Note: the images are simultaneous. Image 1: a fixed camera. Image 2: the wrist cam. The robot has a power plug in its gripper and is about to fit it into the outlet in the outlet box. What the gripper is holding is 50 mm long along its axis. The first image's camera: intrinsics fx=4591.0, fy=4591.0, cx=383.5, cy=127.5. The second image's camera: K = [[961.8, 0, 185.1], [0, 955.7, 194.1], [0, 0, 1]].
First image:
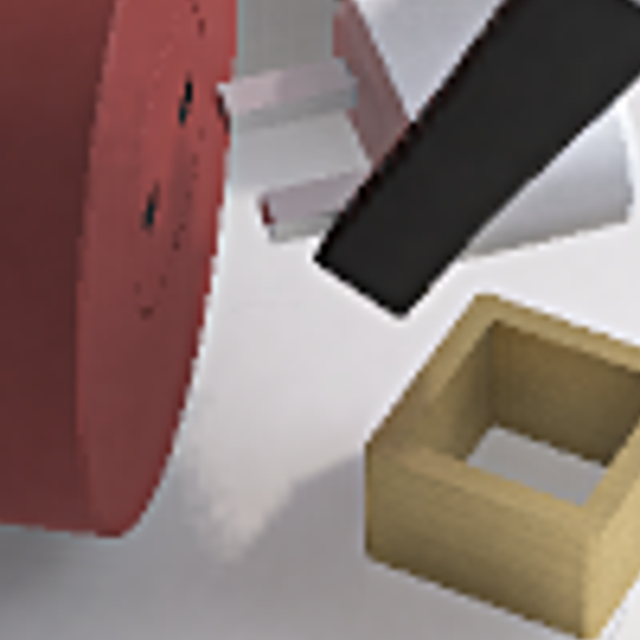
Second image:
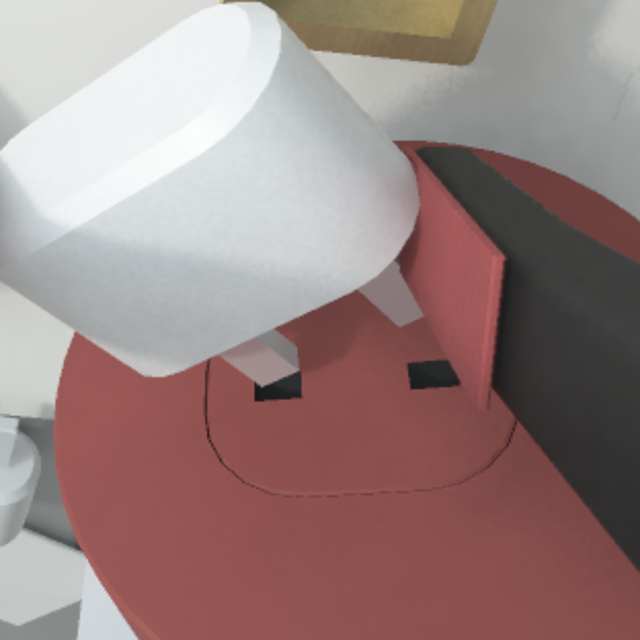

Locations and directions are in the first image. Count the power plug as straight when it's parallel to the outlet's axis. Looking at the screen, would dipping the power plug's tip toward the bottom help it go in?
No

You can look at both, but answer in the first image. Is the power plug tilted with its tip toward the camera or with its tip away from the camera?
It's tilted 20.0° with its tip toward the camera.

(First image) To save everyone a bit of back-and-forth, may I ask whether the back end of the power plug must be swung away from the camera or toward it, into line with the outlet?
Toward

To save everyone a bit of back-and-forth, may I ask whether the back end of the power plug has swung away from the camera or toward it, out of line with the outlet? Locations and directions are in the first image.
Away
